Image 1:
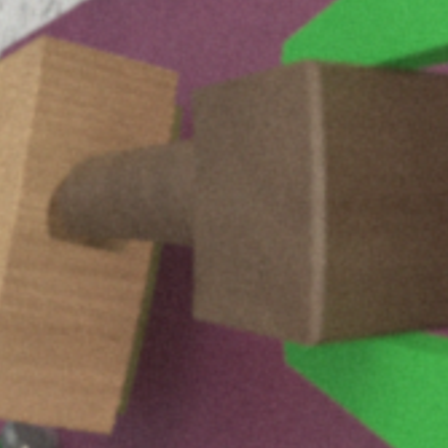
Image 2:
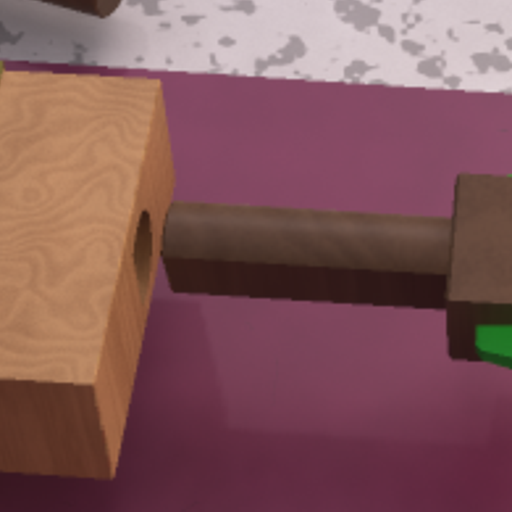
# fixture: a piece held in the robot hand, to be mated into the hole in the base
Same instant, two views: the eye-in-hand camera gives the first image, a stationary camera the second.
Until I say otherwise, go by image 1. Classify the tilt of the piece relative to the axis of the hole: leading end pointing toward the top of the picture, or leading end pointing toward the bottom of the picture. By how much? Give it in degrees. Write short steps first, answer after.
Leading end at [104, 204]
50 mm back along its center line: [218, 203]
If it were straight, that would be at [218, 203]
The difference has a component of 0.0 px toward the top of the picture
At about 5.78 px/mm, that's 0.0 / 5.78 = 0.0 mm
Its back end leans asin(0.0 / 50) = 0° that way
Answer: 0°
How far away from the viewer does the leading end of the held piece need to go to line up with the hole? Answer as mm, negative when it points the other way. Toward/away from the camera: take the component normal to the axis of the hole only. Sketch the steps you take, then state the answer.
Image 1: leading end at [104, 204], hole at [92, 218]
Image 2: leading end at [169, 249], hole at [142, 259]
Let g be the gap along the axis, d the offset away from image 1's camera, and s the offset downward in image 1
s ≈ -3.3 mm
In image 1 it looks 2.8 mm out along the axis: 0.4 g + 0.92 d + 0.02 s = 2.8
In image 2 it looks 6.3 mm out along the axis: 0.98 g + 0.17 d - 0.09 s = 6.3
Solving: g = 6.0 mm, d = 0.5 mm
Answer: -0.5
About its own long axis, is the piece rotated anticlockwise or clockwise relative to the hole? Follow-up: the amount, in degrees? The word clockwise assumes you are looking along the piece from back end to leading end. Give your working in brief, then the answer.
Across its leading end, its midline runs from [104, 167] to [104, 241]
Matched to the hole, that would run from [110, 168] to [97, 241]
So it's rolled about 12° anticlockwise
Answer: Anticlockwise, 12°
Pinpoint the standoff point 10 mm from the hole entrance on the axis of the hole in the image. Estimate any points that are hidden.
[109, 219]
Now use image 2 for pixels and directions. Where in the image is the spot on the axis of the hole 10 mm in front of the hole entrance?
[183, 261]
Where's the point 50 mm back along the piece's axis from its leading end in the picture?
[375, 262]
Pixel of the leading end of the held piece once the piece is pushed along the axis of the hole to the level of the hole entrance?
[144, 248]
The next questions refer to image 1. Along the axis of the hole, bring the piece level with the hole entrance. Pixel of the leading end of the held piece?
[94, 204]
